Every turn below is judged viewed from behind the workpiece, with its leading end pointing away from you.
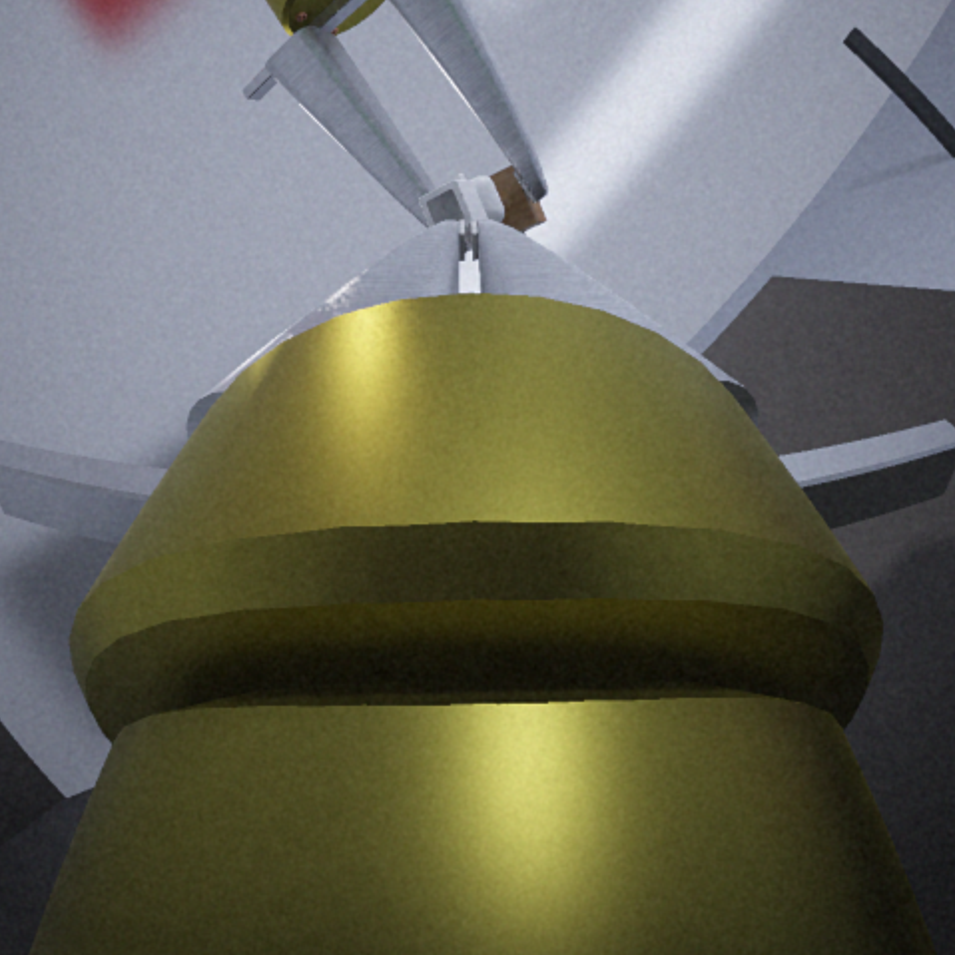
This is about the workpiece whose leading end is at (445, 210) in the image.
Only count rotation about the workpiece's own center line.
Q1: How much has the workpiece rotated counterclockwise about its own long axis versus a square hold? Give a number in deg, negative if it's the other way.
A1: 11

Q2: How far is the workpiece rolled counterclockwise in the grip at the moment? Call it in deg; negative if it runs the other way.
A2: 11
